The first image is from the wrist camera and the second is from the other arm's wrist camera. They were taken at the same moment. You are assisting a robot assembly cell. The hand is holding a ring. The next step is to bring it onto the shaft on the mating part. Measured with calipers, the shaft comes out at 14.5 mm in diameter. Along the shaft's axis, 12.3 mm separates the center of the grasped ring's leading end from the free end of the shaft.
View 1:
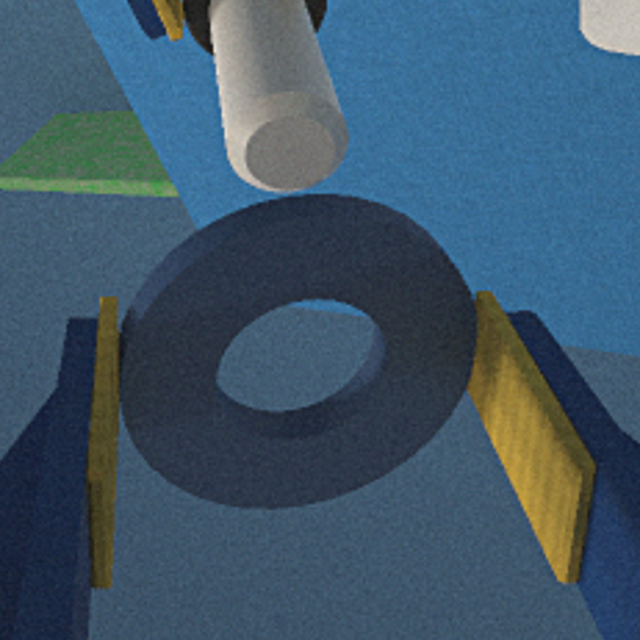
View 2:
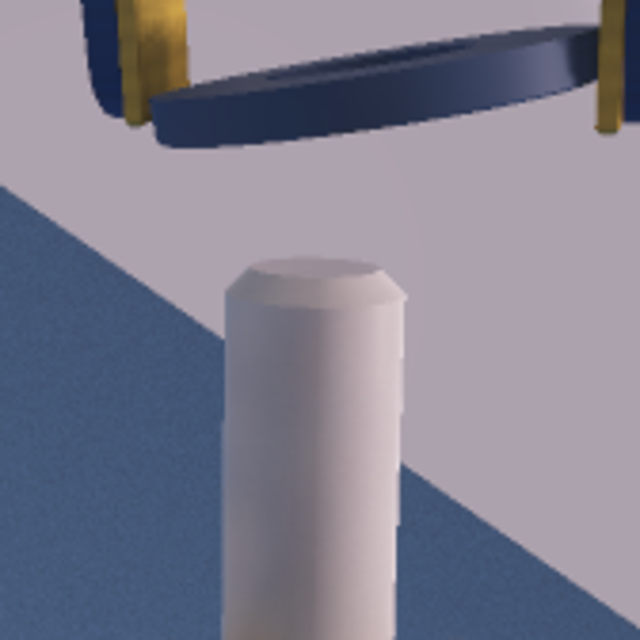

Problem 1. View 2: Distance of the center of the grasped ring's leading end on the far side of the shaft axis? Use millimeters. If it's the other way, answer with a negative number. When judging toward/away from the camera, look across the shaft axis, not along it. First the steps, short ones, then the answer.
View 2: leading end at [373, 107], shaft at [314, 267]
View 1: leading end at [292, 345], shaft at [289, 153]
Let g be the gap along the axis, d the offset away from view 2's camera, and s the offset to the right in view 2
s ≈ 4.7 mm
In view 2 it looks 14.7 mm out along the axis: 0.99 g + 0.15 d = 14.7
In view 1 it looks 20.9 mm out along the axis: 0.6 g + 0.8 d = 20.9
Solving: g = 12.3 mm, d = 16.9 mm
So: 16.9
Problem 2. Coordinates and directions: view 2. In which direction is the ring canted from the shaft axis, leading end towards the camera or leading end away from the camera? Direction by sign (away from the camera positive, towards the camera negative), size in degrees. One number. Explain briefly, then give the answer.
If it were straight, the ring would be seen about 88° from end-on
It's seen about 85° from end-on
Its tail end leans 88 - 85 = 3° towards the camera, so its leading end points away from the camera
So: 3
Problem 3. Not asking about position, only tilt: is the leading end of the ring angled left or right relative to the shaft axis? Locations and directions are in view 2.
Right
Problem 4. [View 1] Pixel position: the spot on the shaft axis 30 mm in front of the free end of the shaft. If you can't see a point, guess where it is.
[336, 355]
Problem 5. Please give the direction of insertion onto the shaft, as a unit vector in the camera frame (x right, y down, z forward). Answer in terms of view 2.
[0.00, 0.99, 0.17]
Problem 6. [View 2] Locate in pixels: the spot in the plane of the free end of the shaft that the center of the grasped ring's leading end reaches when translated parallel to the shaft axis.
[369, 240]
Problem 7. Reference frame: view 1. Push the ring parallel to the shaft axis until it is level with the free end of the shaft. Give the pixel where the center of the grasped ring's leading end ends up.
[278, 268]
